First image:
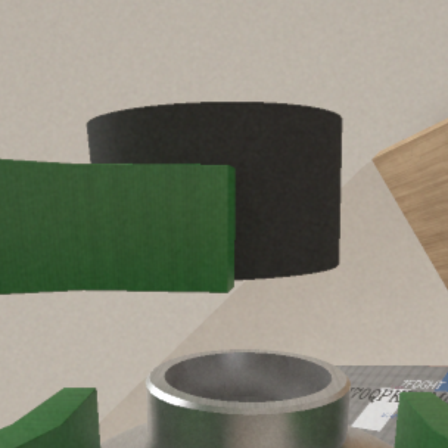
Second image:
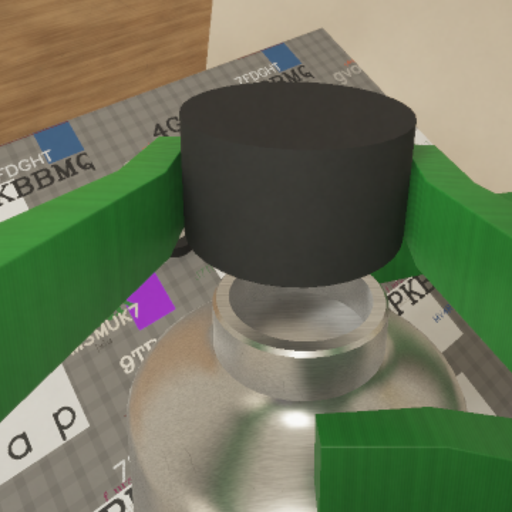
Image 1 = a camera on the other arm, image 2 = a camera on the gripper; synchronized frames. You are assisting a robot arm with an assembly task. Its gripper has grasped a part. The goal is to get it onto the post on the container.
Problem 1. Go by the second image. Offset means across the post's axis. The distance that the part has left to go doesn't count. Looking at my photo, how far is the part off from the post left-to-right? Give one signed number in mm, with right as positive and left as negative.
-2.4 mm
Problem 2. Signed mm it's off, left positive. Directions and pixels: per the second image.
2.4 mm
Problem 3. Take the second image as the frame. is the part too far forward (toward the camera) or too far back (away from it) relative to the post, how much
too far forward, 6.5 mm
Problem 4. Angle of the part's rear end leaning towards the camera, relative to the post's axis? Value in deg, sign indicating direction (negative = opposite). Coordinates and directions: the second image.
2
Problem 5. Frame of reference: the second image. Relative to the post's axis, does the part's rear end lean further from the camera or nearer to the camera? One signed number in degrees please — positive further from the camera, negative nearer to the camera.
-2
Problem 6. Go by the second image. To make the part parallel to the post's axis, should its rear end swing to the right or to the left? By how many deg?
0 degrees
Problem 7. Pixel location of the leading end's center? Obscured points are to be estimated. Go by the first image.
(221, 267)
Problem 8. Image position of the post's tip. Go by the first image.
(248, 373)
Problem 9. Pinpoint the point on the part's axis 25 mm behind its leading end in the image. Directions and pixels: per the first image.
(216, 143)
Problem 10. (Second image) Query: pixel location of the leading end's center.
(293, 223)
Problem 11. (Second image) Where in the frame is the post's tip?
(300, 293)
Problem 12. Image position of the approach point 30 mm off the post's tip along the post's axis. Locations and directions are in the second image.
(304, 187)
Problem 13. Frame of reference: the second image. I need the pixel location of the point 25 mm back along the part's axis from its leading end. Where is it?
(297, 122)
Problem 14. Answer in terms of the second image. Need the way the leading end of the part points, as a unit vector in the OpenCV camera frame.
[-0.03, 0.94, 0.33]
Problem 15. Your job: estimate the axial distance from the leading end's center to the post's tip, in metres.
0.0234 m
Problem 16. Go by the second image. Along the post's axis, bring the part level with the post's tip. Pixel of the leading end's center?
(291, 307)
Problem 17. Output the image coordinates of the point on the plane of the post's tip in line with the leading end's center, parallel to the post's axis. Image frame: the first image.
(221, 369)
